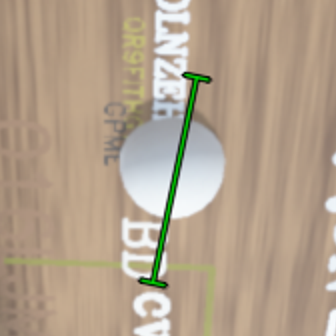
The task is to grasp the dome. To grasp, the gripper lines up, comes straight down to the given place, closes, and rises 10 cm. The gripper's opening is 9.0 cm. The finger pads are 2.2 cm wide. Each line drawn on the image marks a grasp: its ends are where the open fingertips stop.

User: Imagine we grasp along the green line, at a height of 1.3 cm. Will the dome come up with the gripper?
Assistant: No.
